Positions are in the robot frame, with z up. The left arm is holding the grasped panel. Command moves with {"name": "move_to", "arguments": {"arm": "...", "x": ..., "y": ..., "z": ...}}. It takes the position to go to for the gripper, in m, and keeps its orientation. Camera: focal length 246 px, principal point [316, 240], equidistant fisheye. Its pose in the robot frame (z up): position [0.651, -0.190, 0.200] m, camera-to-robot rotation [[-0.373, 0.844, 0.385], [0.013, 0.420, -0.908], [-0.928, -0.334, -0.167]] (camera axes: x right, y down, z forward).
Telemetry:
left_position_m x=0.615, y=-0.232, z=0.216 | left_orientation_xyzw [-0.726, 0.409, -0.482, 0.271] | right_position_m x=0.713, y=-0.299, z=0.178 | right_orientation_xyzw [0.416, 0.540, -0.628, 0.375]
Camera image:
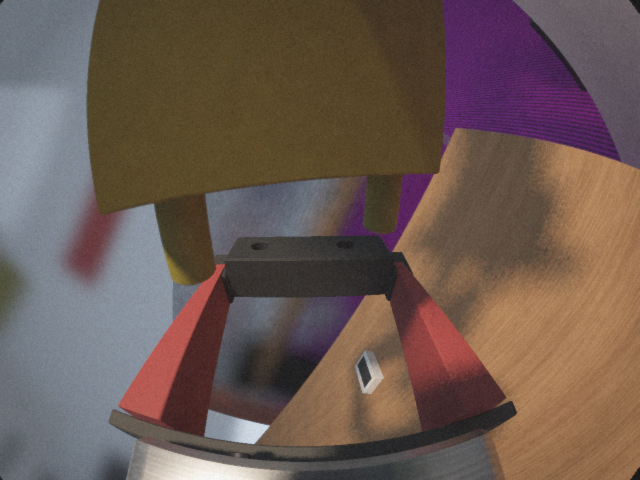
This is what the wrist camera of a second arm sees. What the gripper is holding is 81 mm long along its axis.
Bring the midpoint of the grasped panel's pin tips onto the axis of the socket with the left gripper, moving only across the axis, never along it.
{"name": "move_to", "arguments": {"arm": "left", "x": 0.616, "y": -0.296, "z": 0.219}}

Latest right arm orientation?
[0.416, 0.540, -0.628, 0.375]
